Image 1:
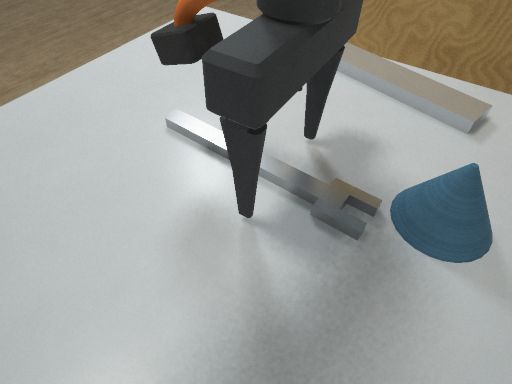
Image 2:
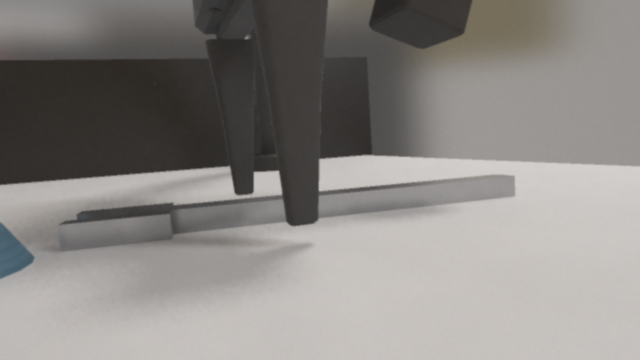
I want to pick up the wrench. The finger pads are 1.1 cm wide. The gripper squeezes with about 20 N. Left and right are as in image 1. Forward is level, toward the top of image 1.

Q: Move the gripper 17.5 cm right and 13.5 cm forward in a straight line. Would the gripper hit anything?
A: Yes
